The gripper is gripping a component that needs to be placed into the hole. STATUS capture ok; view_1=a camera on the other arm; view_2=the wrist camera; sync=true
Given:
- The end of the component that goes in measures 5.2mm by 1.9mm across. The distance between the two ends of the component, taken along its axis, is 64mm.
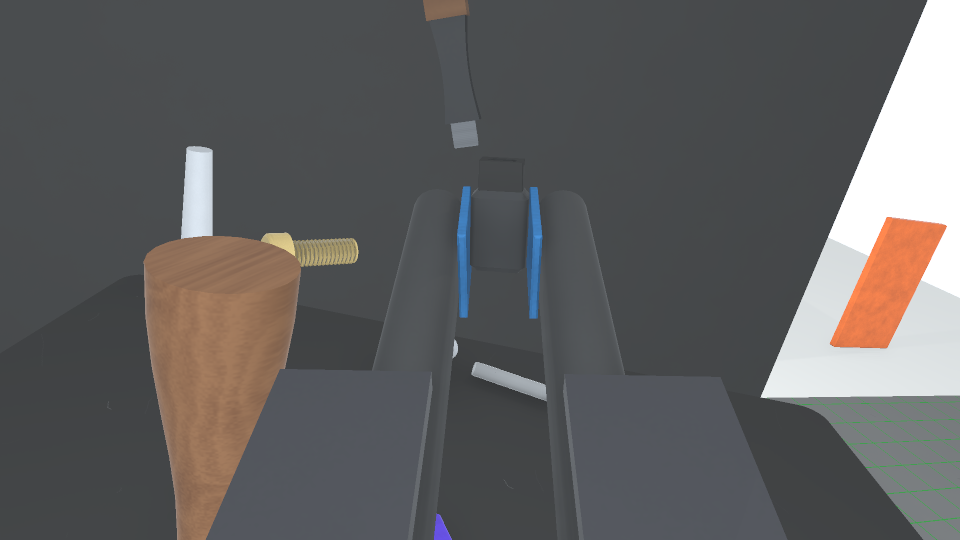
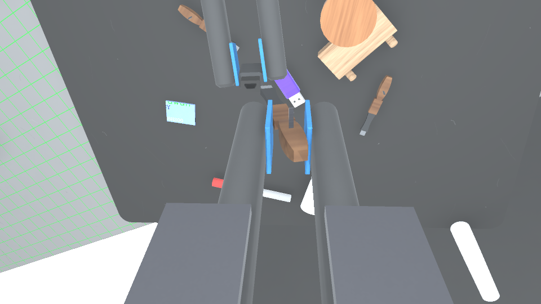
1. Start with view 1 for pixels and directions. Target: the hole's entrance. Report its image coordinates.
(502, 159)
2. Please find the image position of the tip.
(467, 146)
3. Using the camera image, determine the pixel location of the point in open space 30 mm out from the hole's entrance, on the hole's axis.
(508, 5)
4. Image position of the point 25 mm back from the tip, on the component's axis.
(448, 19)
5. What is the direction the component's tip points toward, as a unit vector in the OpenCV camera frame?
[0.14, 0.94, 0.30]
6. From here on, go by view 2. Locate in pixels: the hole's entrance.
(250, 86)
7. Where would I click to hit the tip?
(265, 87)
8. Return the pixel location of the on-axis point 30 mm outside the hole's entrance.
(248, 112)
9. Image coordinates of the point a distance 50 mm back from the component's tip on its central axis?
(290, 135)
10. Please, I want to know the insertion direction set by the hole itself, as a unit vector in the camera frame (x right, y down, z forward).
[-0.02, -0.52, 0.85]
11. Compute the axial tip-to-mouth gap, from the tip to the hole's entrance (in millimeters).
2.4 mm
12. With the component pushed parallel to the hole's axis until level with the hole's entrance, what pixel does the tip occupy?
(265, 85)
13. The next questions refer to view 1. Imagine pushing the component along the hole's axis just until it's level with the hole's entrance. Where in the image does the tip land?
(466, 157)
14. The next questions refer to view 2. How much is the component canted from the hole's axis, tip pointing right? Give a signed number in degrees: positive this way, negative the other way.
-10
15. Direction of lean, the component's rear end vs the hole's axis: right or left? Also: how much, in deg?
right, 10 degrees
